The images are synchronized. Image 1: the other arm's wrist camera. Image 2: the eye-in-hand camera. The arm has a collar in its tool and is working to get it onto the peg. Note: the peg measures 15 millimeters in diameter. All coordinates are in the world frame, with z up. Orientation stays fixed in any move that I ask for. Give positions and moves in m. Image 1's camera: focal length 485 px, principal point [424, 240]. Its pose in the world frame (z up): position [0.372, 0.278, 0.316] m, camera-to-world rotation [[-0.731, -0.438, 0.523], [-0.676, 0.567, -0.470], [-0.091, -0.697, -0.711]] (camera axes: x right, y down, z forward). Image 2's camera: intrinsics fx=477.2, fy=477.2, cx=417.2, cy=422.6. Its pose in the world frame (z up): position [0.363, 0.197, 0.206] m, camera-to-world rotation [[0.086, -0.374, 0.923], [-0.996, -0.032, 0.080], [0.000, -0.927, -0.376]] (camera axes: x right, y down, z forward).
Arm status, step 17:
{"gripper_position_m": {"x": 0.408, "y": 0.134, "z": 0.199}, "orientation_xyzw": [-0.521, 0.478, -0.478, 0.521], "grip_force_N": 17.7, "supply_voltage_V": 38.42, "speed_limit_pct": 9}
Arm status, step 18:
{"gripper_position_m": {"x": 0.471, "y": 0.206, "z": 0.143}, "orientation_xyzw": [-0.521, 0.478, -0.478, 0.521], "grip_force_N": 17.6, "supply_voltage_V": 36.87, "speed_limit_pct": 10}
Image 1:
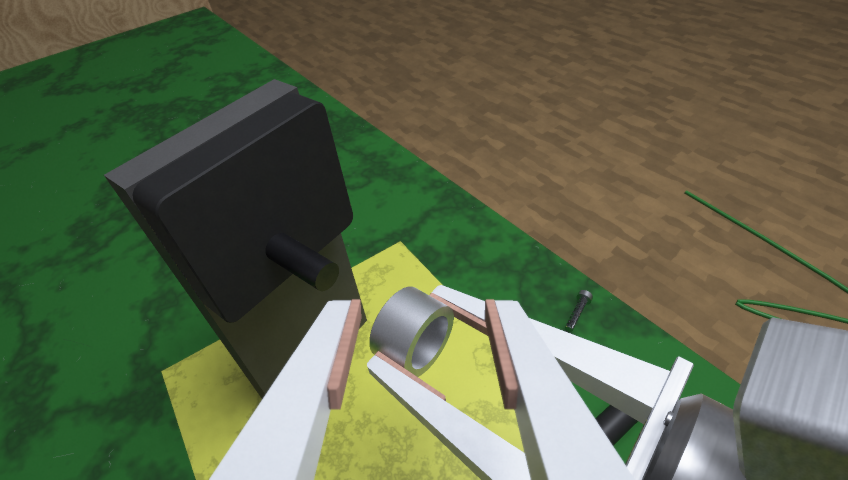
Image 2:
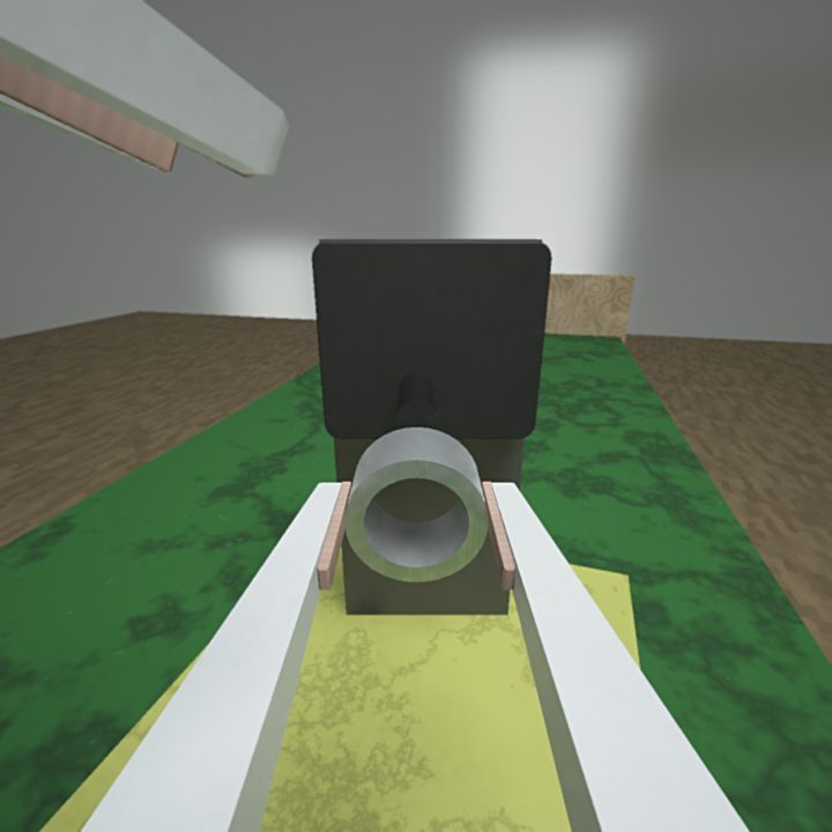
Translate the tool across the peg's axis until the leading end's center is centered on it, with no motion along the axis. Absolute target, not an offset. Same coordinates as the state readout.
{"x": 0.471, "y": 0.206, "z": 0.145}

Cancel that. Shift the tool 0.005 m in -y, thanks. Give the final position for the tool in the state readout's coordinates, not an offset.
{"x": 0.471, "y": 0.201, "z": 0.143}

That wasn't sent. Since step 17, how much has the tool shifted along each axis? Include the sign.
{"x": 0.063, "y": 0.072, "z": -0.056}
